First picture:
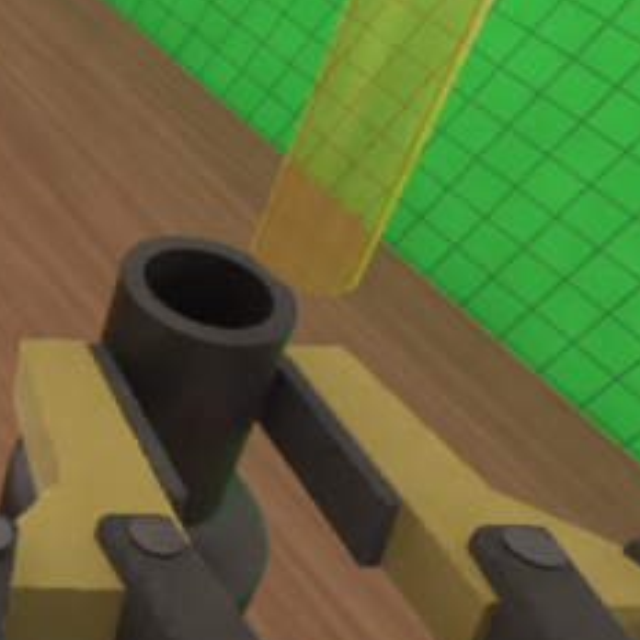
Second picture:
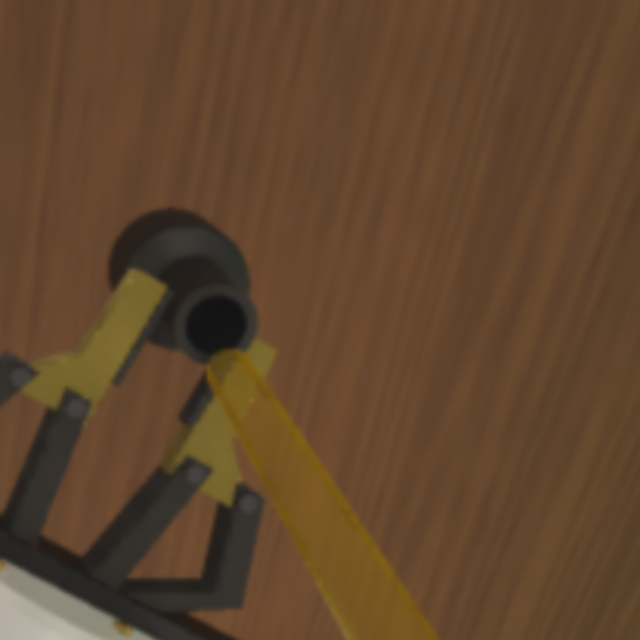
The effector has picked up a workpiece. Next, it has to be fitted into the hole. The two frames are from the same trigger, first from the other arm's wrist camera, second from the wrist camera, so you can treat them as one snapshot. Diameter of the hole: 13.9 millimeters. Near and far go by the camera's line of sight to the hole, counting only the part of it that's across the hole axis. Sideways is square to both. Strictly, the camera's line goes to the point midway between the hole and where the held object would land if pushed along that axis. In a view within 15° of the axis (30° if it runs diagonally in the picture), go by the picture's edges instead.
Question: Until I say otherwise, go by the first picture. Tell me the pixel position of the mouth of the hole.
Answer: (207, 286)

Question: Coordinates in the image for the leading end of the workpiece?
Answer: (304, 261)

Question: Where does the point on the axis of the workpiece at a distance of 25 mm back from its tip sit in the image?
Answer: (391, 59)

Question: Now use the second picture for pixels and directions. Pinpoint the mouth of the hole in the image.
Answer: (216, 325)

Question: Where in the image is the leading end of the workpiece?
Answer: (229, 371)

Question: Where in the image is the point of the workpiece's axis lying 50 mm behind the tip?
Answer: (282, 458)

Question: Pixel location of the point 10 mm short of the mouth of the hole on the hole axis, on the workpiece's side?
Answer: (225, 336)

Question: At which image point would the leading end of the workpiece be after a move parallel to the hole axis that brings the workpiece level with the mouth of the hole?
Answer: (220, 359)

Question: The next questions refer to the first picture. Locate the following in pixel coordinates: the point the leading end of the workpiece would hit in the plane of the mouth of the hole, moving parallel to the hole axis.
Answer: (278, 325)

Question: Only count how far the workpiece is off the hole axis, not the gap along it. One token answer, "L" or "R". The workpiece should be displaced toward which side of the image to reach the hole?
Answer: L

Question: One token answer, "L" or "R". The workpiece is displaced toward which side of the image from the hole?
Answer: R

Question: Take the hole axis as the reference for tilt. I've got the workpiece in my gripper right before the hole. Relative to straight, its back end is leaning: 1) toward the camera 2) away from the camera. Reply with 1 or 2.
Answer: 1

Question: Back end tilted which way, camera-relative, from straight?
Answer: Toward the camera.

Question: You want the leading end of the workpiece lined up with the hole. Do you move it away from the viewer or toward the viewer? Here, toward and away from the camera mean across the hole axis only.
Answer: away

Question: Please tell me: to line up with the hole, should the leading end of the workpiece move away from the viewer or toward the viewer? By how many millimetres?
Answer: away, 2 mm
